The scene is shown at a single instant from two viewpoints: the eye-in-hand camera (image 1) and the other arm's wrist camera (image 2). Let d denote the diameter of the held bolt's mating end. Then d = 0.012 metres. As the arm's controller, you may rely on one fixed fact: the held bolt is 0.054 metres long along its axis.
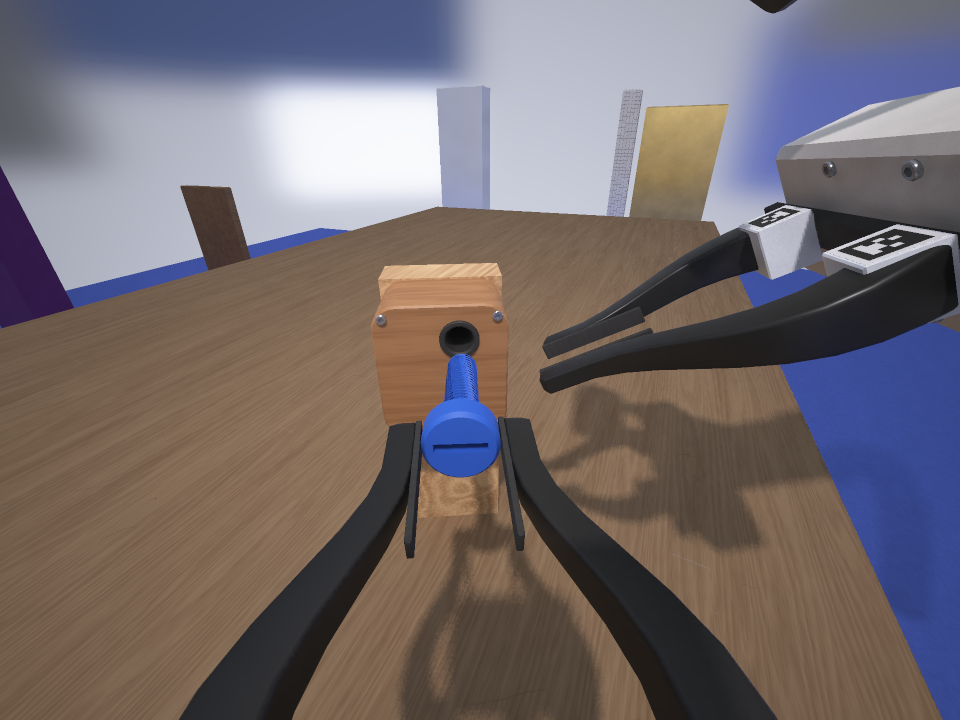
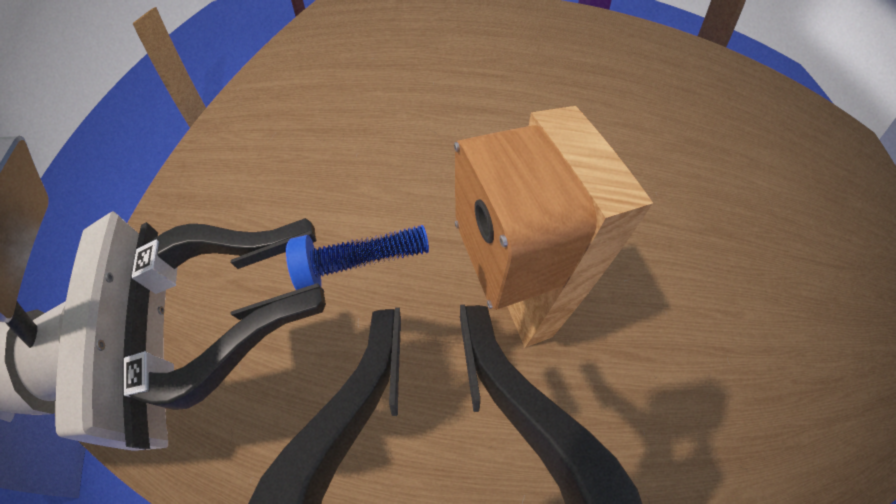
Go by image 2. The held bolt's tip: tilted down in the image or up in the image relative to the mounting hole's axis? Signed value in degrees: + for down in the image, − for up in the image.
3.9
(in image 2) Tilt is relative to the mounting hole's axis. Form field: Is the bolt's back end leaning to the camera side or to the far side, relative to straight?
The back end leans 2.6° to the camera side.
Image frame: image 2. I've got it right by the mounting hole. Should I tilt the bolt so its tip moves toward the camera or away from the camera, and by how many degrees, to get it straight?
Tip toward the camera, 2.6°
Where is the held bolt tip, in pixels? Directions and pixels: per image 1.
(461, 366)
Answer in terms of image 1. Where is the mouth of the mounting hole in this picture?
(459, 340)
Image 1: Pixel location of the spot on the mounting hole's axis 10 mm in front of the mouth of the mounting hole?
(460, 350)
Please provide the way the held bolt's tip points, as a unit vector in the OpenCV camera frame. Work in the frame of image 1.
[-0.04, -0.41, 0.91]
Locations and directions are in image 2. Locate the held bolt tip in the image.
(425, 238)
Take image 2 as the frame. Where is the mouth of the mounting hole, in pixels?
(482, 222)
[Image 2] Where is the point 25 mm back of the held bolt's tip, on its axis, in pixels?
(364, 252)
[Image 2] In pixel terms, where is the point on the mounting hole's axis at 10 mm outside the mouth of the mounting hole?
(458, 228)
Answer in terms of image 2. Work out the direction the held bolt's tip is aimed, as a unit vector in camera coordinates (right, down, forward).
[0.96, -0.21, 0.19]
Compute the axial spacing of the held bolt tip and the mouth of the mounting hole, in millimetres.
24
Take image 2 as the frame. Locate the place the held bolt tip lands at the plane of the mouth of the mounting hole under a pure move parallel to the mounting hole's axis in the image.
(482, 222)
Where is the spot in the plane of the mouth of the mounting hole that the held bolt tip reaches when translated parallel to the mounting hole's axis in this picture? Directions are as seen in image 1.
(460, 340)
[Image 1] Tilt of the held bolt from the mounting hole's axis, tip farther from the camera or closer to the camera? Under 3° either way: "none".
farther
